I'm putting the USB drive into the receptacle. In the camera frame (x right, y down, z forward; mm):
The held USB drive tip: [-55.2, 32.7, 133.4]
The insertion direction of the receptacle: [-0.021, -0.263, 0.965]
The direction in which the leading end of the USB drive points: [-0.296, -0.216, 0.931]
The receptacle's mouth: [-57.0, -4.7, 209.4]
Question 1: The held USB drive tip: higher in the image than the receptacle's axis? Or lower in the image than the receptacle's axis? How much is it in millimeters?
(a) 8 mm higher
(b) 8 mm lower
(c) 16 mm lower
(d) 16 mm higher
c

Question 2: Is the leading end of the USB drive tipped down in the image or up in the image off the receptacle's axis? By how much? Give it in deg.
down, 2 degrees

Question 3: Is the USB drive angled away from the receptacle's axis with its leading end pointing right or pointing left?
left
